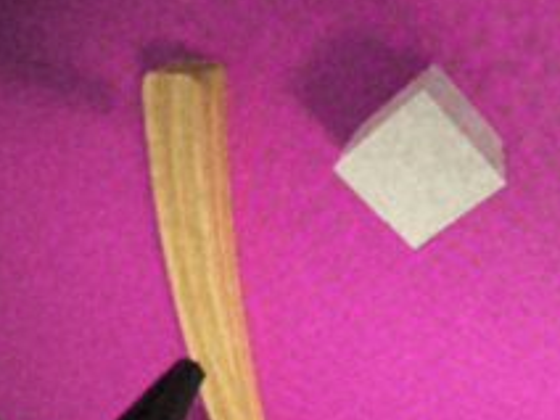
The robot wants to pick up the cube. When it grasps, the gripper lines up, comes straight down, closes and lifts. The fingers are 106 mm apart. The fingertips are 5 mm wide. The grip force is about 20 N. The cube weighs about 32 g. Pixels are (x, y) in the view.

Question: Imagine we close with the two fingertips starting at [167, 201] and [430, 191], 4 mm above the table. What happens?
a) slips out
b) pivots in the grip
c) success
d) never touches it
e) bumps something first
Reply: e
